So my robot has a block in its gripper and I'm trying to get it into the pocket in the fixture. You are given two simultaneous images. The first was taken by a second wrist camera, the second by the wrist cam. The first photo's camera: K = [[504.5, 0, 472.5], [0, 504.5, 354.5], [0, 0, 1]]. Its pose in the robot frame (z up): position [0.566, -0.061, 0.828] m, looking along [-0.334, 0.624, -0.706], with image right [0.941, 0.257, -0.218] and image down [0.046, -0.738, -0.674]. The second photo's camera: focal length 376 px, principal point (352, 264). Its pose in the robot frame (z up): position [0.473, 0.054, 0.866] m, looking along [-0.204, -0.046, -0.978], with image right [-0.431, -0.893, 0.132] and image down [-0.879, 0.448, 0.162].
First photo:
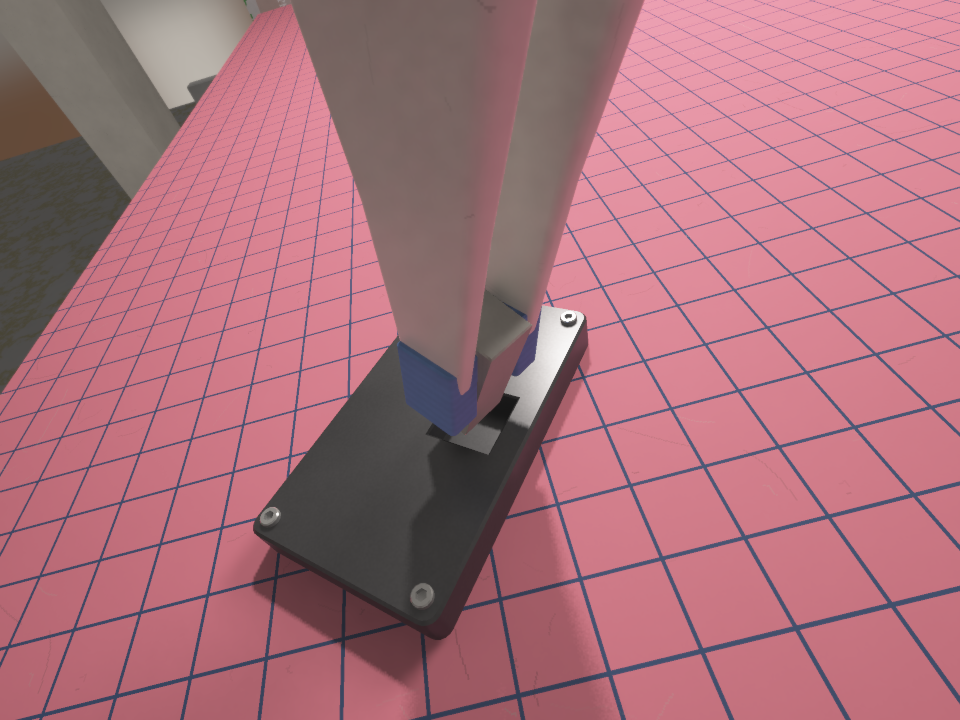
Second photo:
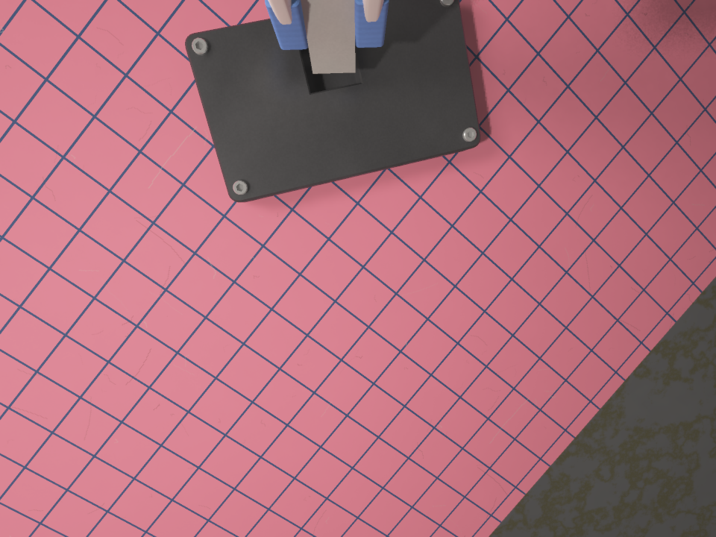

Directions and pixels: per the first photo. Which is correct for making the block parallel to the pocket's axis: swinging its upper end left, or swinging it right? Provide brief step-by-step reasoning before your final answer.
Bottom at (462, 401)
30 mm back along its center line: (481, 340)
If it were straight, that would be at (434, 327)
The difference has a component of 39.3 px right
At about 4.1 px/mm, that's 39.3 / 4.1 = 9.6 mm
Its upper end leans asin(9.6 / 30) = 19° that way, so its bottom points left
=> Left

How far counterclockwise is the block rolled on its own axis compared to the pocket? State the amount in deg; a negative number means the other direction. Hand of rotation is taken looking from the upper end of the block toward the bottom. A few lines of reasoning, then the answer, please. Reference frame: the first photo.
Across its bottom, its midline runs from (444, 385) to (481, 418)
Matched to the pocket, that would run from (440, 389) to (484, 413)
So it's rolled about 13° clockwise
=> -13

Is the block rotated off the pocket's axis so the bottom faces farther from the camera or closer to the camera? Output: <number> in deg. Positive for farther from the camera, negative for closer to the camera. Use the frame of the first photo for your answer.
15
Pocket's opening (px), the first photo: (473, 415)
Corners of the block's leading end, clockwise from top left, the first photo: (426, 400), (460, 371), (497, 402), (464, 434)
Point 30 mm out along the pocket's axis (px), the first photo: (447, 347)
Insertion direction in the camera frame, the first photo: [0.22, 0.67, 0.71]
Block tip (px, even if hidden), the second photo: (334, 55)
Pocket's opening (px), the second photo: (329, 60)
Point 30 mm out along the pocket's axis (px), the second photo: (337, 24)
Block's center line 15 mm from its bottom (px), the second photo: (331, 21)
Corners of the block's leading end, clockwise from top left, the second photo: (314, 39), (353, 38), (354, 72), (314, 73)
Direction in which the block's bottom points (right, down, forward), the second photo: [0.02, 0.22, 0.97]
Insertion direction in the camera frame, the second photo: [-0.13, -0.16, 0.98]
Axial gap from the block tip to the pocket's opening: 7.3 mm
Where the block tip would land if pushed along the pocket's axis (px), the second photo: (332, 63)
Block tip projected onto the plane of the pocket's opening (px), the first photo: (468, 416)
